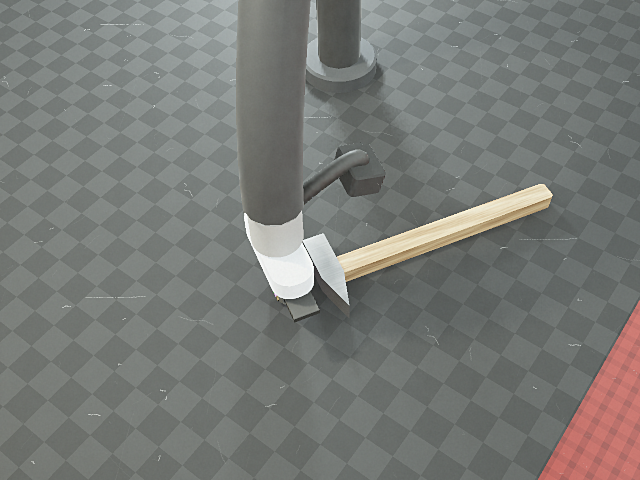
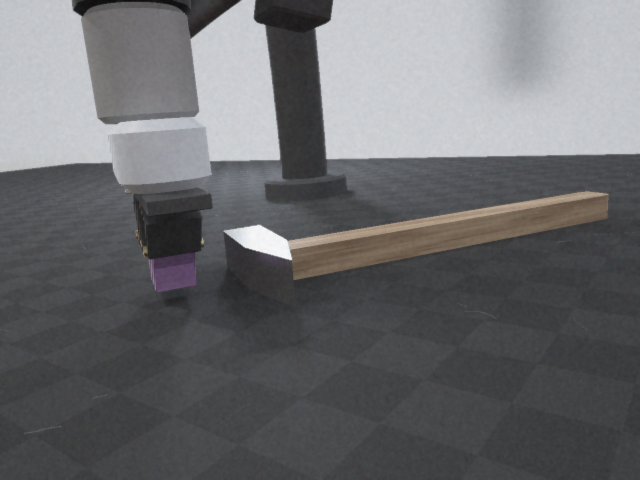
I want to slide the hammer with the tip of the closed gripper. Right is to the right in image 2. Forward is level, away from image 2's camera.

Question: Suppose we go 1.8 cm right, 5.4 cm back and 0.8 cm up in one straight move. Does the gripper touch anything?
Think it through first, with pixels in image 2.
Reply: Path of the gripper's tip: [174, 282] to [178, 303]
Height above the table: 0.7 cm to 1.4 cm
Nothing is in the way.
Answer: No
